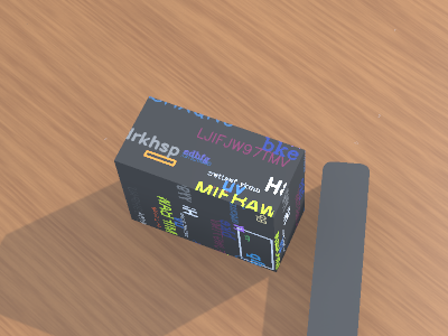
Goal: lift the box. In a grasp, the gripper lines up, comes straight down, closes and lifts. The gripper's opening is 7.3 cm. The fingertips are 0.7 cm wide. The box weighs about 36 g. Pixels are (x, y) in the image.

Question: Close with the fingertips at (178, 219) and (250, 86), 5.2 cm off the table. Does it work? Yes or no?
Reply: Yes
